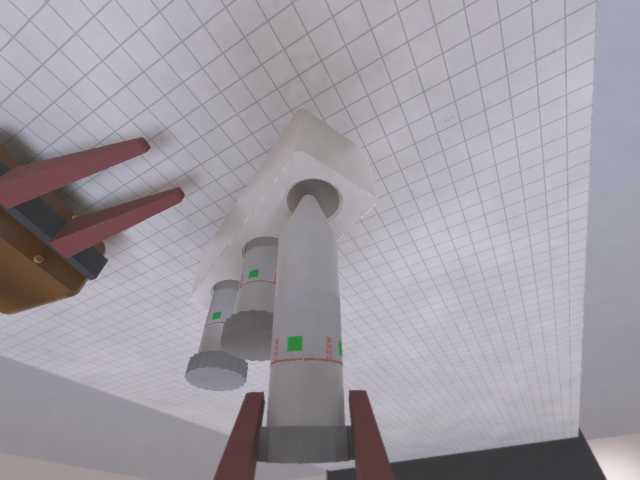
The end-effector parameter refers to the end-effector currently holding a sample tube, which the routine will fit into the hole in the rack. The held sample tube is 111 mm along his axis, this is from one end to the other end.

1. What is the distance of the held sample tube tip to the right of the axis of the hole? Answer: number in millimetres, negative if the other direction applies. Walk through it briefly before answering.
Leading end at (308, 198), hole at (313, 203)
Gap along the axis ≈ 5.9 mm
Pushed straight in, it lands at (308, 192)
Its miss has a component of 4.5 px to the left
Scale that way ≈ 1.85 px/mm
Offset = 4.5 / 1.85 = 2.4 mm
Answer: -2.4
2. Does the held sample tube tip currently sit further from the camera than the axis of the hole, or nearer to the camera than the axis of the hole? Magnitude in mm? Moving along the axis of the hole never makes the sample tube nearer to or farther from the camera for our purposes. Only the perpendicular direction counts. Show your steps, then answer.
Leading end at (308, 198), hole at (313, 203)
Gap along the axis ≈ 5.9 mm
Pushed straight in, it lands at (308, 192)
Its miss has a component of 11.3 px nearer to the camera
Scale that way ≈ 1.49 px/mm
Offset = 11.3 / 1.49 = 7.6 mm
Answer: nearer, 7.6 mm
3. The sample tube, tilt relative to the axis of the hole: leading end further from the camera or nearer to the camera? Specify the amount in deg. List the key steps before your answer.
If it were straight, the sample tube would be seen about 37° from end-on
It's seen about 52° from end-on
Its back end leans 52 - 37 = 15° further from the camera, so its leading end points nearer to the camera
Answer: nearer, 15 deg
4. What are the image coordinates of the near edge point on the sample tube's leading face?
(308, 194)
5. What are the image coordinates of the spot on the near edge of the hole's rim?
(313, 180)
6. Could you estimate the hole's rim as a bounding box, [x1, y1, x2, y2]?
[286, 180, 340, 223]
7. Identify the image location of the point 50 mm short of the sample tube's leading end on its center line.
(307, 289)
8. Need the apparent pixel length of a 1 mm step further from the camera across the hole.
1.4
